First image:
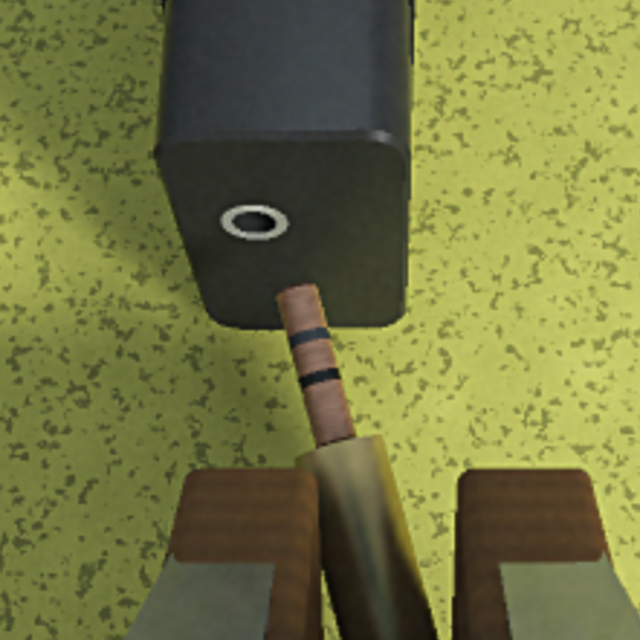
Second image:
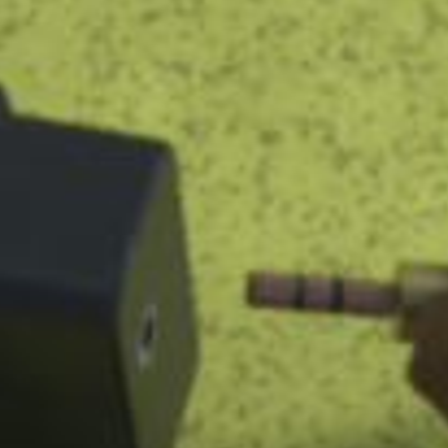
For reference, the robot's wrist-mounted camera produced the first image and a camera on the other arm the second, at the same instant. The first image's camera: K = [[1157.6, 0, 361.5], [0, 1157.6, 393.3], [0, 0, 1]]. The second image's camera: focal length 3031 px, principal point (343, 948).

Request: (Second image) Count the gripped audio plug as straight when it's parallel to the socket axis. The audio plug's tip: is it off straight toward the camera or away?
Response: Toward, by 19°.
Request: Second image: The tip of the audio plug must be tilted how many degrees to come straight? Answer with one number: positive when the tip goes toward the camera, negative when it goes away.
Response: -19°
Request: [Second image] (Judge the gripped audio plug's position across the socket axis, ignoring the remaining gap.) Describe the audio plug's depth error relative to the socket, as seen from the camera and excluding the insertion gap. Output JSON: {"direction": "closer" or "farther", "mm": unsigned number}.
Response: {"direction": "closer", "mm": 1.1}
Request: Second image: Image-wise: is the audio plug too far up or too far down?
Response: Too far up
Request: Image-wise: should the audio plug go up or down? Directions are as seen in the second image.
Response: Down
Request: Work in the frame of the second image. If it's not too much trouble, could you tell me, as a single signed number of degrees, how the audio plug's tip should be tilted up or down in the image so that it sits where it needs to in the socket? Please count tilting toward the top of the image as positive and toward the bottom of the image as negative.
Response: +6°
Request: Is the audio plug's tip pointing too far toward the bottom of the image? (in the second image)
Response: Yes
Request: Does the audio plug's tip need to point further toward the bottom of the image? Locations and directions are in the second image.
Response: No
